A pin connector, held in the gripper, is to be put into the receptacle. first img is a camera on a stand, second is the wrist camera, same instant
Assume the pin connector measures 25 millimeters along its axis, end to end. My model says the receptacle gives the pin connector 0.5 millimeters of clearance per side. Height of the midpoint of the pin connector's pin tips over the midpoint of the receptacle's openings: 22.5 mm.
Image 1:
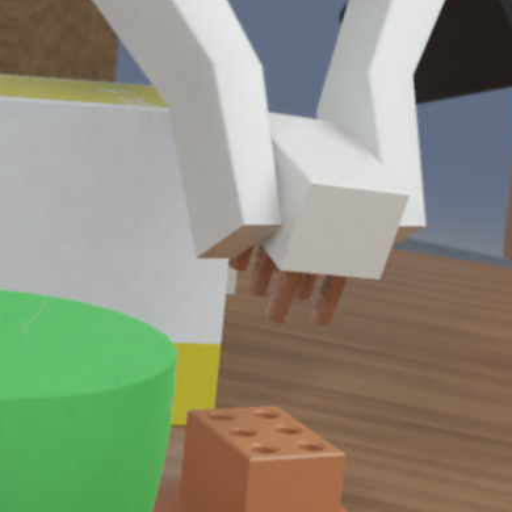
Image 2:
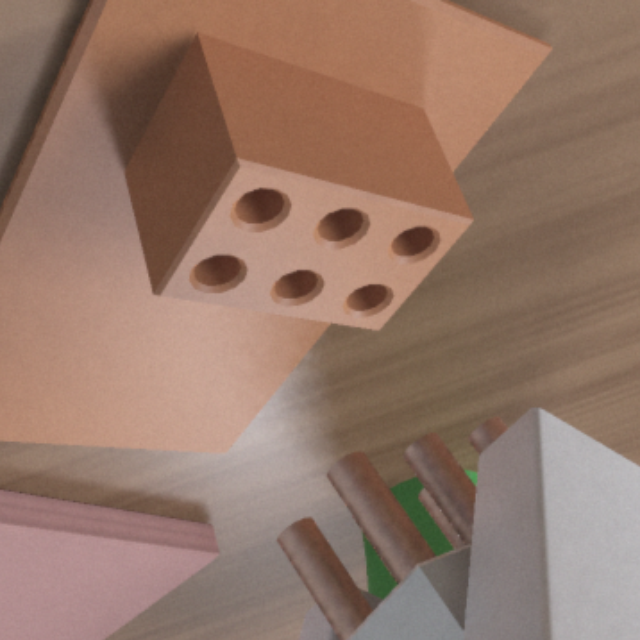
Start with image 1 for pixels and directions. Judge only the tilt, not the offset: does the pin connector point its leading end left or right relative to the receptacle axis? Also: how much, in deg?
12 deg left

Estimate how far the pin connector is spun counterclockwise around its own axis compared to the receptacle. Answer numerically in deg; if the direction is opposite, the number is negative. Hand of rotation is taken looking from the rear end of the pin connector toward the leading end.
0

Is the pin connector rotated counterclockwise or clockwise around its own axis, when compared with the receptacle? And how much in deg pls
0 deg

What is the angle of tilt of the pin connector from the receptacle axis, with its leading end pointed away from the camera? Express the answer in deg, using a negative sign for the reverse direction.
12
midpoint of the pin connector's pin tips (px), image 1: (278, 293)
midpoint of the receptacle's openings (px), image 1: (264, 430)
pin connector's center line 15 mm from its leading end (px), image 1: (307, 208)
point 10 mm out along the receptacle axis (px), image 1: (270, 369)
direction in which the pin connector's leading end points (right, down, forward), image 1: [-0.30, 0.89, 0.36]
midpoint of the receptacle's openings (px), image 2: (319, 259)
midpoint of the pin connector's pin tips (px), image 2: (393, 477)
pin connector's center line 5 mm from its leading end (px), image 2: (429, 528)
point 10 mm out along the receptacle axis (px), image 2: (350, 349)
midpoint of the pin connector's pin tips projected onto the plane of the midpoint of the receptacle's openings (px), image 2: (319, 261)
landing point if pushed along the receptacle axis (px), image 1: (264, 430)
